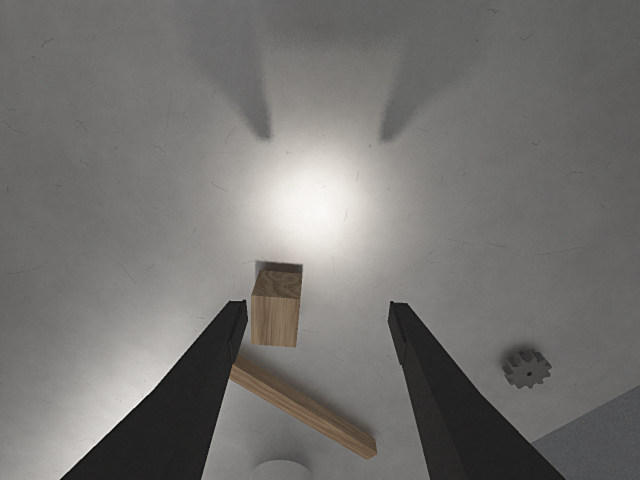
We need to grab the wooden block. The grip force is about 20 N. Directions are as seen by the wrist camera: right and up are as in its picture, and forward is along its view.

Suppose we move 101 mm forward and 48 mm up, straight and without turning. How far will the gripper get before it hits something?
All the way
